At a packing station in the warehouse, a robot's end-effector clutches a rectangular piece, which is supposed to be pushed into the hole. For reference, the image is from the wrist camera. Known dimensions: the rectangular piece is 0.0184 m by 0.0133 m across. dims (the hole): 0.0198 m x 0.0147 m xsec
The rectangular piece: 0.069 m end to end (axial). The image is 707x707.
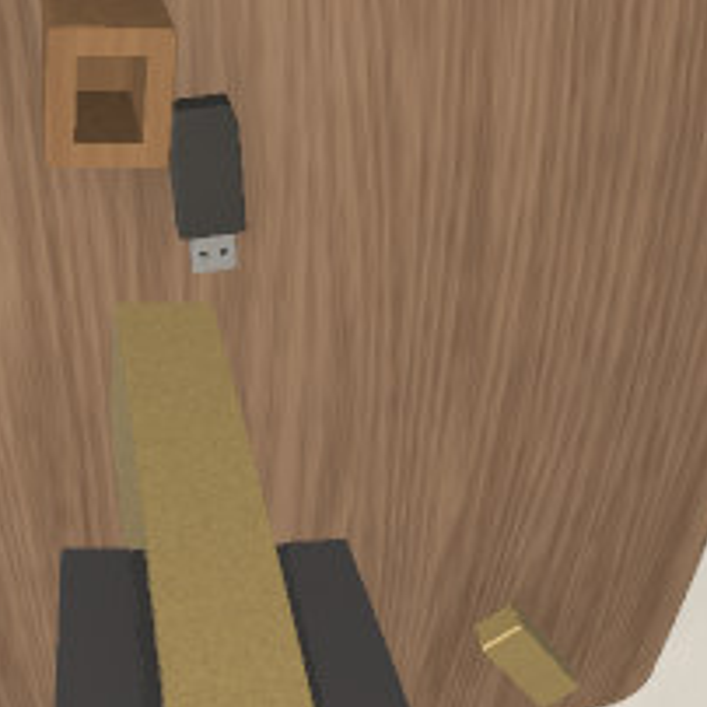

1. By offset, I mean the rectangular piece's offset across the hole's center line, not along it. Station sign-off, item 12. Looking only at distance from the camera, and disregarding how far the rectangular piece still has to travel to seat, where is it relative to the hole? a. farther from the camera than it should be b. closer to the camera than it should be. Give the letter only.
a
